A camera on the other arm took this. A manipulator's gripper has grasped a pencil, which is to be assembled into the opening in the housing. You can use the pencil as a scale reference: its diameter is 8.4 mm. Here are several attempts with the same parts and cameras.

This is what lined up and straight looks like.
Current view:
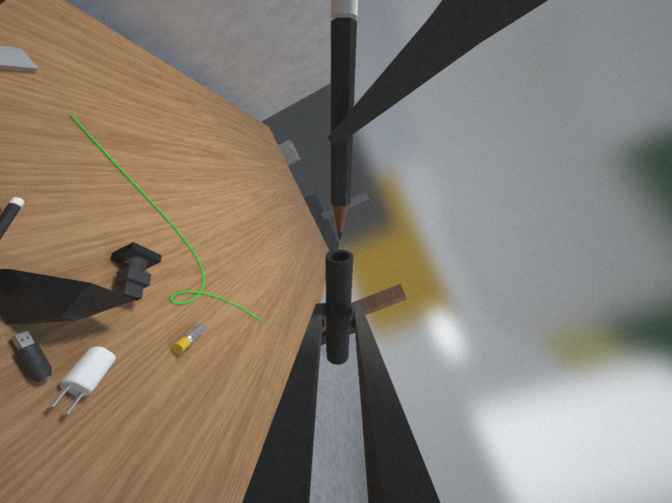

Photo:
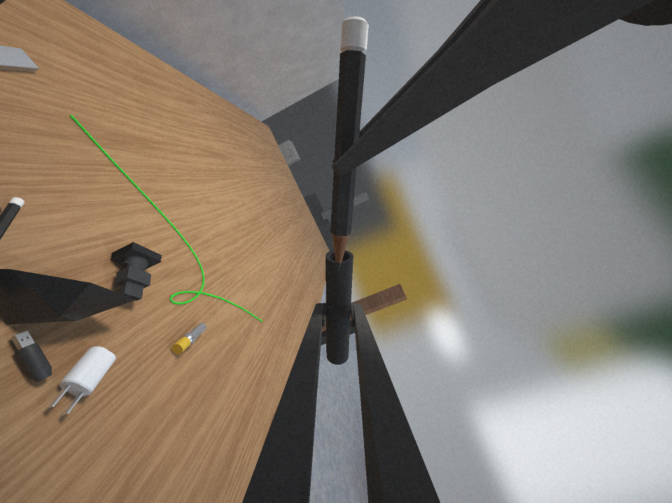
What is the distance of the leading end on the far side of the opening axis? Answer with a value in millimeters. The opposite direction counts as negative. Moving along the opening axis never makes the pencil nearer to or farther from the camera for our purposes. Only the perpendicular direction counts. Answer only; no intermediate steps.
-13.2
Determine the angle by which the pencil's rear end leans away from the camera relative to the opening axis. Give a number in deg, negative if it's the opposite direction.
+7
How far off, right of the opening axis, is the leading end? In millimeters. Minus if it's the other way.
-0.5
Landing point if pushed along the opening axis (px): [338, 270]
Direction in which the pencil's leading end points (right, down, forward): [-0.06, 0.93, 0.37]

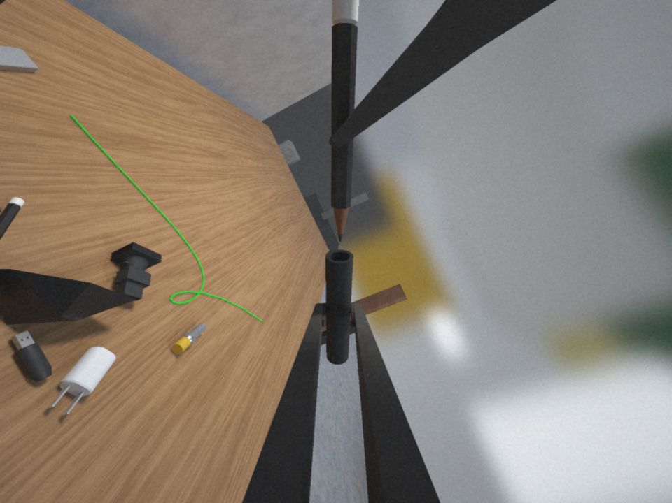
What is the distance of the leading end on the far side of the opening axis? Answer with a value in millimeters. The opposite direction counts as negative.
+0.2
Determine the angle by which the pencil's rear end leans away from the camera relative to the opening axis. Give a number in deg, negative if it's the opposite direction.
0
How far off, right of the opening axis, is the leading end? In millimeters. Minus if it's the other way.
+0.2
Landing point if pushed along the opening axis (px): [339, 255]
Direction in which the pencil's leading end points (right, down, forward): [-0.01, 0.88, 0.47]

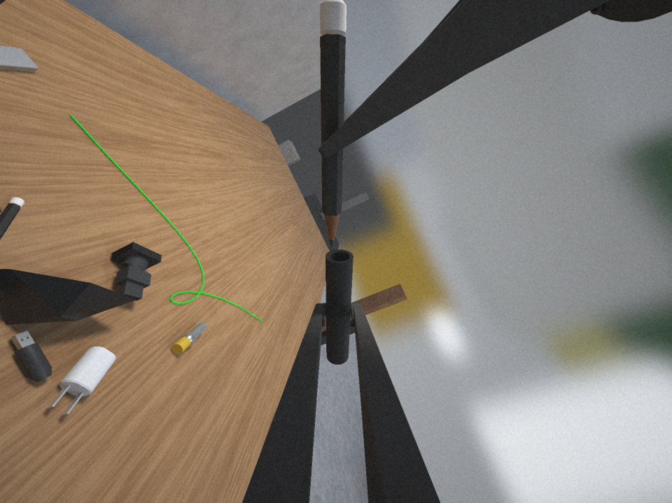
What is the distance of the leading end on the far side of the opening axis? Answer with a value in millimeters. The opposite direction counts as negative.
0.0
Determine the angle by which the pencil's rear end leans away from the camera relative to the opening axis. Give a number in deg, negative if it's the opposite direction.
0
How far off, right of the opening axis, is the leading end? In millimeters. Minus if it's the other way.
-3.7
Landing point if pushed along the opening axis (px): [331, 255]
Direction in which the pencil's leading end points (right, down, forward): [-0.01, 0.88, 0.48]

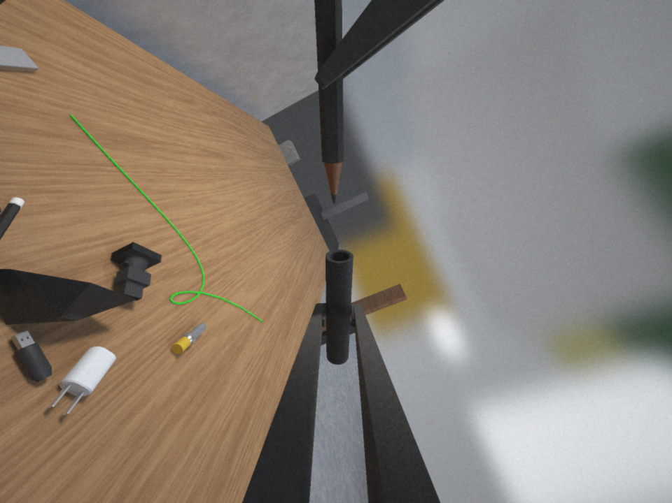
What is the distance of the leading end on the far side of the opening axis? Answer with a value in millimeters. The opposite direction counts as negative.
-2.5
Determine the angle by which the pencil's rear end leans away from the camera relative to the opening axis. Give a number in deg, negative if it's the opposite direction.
0
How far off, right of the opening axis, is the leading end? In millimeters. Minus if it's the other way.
-2.6
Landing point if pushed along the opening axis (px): [333, 258]
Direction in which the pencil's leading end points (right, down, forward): [0.03, 0.88, 0.47]
